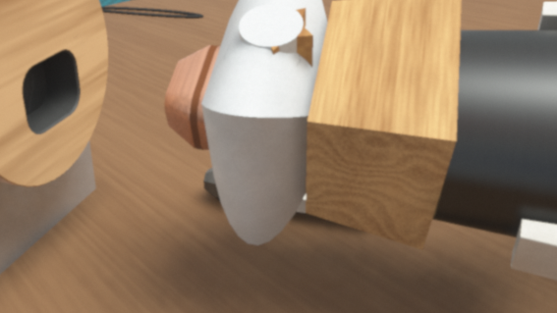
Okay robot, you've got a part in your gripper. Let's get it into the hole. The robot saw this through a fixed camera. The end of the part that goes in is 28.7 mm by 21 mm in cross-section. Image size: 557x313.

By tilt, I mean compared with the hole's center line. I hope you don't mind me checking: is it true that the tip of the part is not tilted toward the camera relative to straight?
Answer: No
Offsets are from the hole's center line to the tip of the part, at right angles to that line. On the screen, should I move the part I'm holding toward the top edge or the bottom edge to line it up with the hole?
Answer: bottom
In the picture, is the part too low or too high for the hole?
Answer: It's too high in the picture.
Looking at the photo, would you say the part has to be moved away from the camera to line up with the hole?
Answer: No
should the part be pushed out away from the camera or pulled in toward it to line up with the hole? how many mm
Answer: pulled in toward the camera, 1.3 mm
